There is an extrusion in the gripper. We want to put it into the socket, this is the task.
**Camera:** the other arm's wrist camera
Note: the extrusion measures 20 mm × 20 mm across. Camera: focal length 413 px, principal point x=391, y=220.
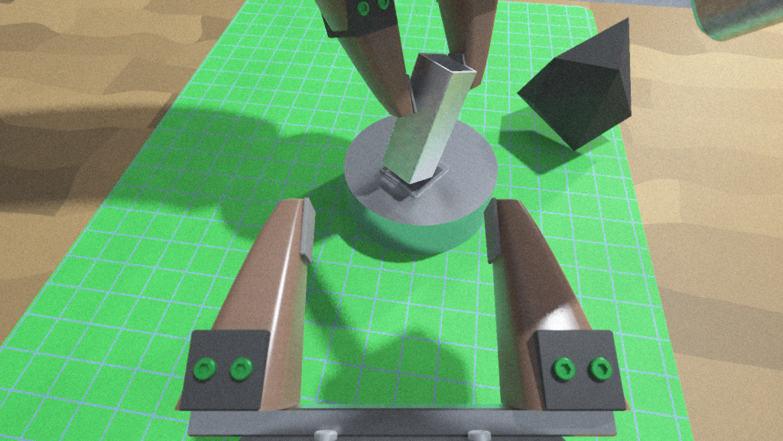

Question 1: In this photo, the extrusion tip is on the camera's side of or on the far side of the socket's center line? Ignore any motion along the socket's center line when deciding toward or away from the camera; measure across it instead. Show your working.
Leading end at x=407, y=169, socket at x=414, y=168
Gap along the axis ≈ 5.3 mm
Pushed straight in, it lands at x=407, y=176
Its miss has a component of 8.6 px towards the camera
Scale that way ≈ 1.44 px/mm
Offset = 8.6 / 1.44 = 6.0 mm
=> camera's side
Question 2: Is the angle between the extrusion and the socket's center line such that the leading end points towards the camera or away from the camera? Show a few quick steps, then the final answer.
If it were straight, the extrusion would be seen about 42° from end-on
It's seen about 62° from end-on
Its rear end leans 62 - 42 = 20° away from the camera, so its leading end points towards the camera
=> towards
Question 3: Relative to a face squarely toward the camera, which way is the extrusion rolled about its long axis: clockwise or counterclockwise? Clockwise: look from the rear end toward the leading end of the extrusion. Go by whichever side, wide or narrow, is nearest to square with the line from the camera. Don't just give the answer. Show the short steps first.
Across its leading end, its midline runs from x=393, y=159 to x=421, y=180
Square to the camera, that would run from x=388, y=162 to x=426, y=176
So it's rolled about 32° clockwise
=> clockwise
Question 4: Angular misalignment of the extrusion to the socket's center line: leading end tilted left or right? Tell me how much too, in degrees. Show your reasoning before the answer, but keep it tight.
Leading end at x=407, y=169
50 mm back along its center line: x=444, y=73
If it were straight, that would be at x=410, y=85
The difference has a component of 34.3 px right
At about 2.39 px/mm, that's 34.3 / 2.39 = 14.4 mm
Its rear end leans asin(14.4 / 50) = 17° that way, so its leading end points left
=> left, 17°
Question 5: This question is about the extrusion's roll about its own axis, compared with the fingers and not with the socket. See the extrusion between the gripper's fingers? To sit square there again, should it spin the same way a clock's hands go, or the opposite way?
It should spin the same way as a clock's hands, by 14°.
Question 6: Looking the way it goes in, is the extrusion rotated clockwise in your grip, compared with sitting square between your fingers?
No
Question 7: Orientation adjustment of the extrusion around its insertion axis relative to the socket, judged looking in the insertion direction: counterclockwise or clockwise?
counterclockwise
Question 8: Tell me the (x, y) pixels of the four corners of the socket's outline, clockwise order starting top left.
x=385, y=168, x=412, y=147, x=442, y=167, x=416, y=190
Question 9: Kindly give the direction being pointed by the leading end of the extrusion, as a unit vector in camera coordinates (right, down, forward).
[-0.30, 0.77, 0.57]
